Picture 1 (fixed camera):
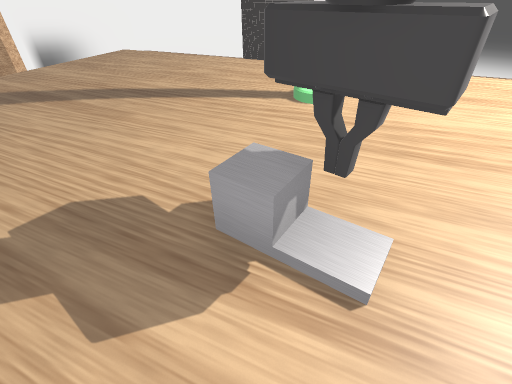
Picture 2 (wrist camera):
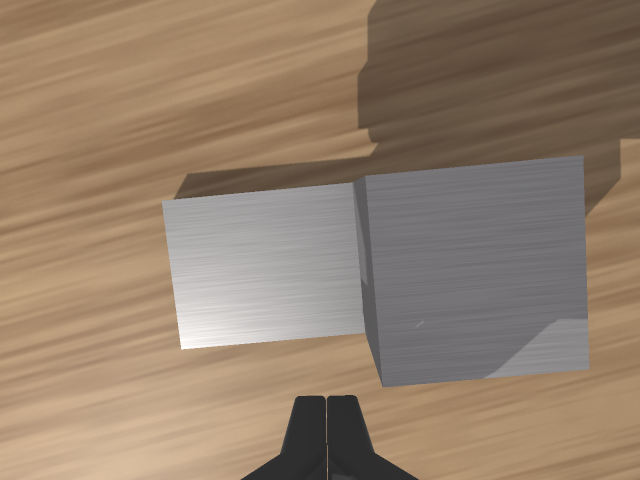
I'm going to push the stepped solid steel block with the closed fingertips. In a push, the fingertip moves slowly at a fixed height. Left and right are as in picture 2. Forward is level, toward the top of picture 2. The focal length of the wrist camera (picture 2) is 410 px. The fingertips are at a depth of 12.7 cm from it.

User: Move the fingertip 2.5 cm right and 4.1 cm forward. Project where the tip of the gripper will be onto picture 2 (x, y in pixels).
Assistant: [409, 291]

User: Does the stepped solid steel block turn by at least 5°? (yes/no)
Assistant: yes

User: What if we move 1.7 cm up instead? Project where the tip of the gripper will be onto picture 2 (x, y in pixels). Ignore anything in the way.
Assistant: [327, 454]
